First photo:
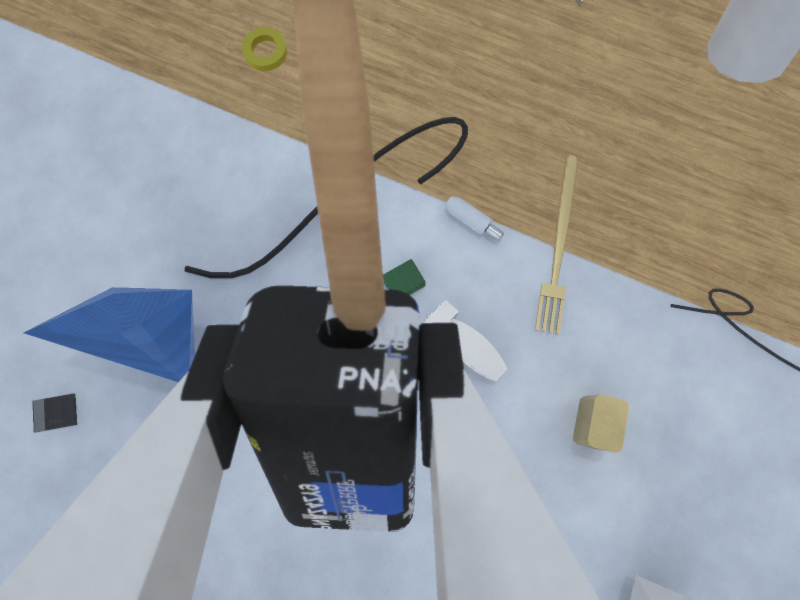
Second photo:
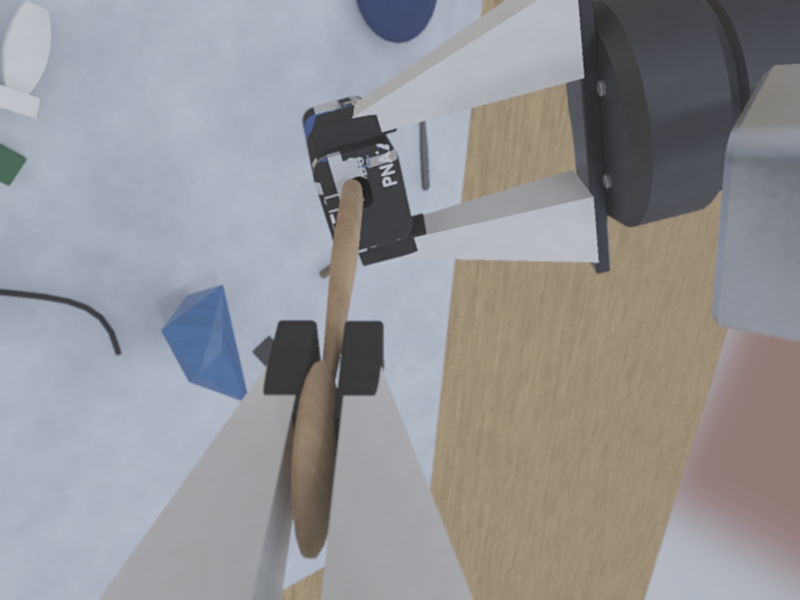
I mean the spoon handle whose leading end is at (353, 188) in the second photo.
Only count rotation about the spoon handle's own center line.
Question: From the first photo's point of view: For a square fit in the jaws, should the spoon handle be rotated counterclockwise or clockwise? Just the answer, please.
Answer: Clockwise
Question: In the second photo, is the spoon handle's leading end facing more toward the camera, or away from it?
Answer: Away
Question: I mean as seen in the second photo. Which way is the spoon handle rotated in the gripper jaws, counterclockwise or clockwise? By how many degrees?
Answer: Counterclockwise, 7°
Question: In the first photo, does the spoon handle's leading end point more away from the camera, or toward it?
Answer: Away
